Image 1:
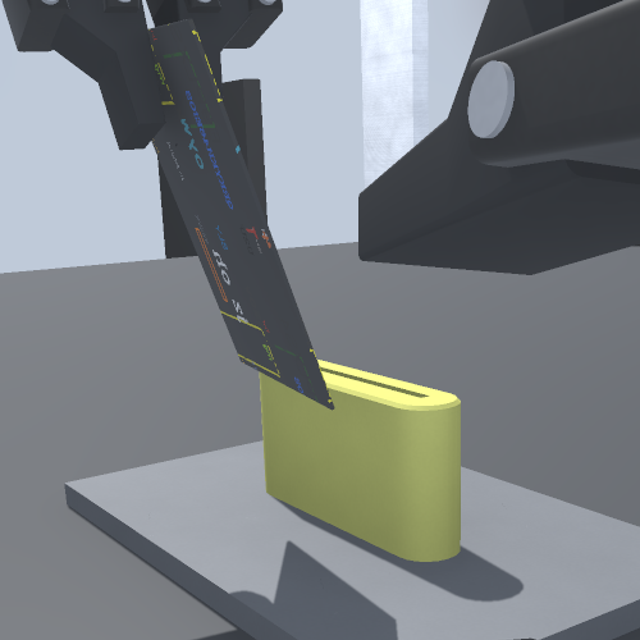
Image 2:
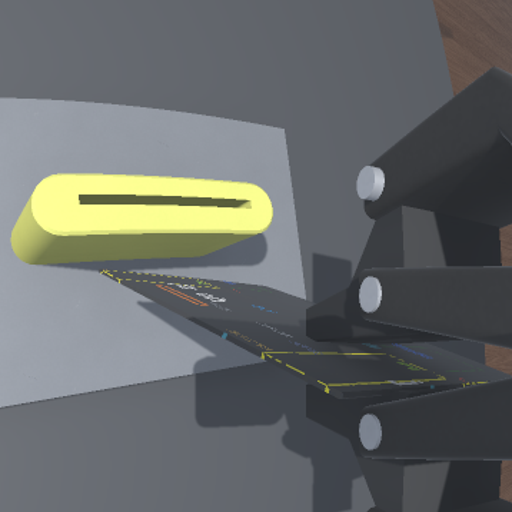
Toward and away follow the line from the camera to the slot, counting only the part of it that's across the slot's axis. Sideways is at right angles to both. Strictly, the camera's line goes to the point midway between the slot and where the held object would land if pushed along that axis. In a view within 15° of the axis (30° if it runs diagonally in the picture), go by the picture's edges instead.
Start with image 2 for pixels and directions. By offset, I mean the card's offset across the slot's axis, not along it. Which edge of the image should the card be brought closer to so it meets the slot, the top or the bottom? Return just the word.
top
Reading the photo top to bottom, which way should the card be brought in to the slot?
Toward the top
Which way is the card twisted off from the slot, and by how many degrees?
Clockwise, 8°
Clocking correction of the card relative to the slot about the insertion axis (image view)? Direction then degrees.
CCW 8 deg
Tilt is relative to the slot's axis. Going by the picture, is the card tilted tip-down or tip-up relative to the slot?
tip-up
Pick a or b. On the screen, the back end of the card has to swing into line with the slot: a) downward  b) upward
b
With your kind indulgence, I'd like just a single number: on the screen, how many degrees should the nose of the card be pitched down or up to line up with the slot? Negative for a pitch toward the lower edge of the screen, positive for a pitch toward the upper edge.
-18°
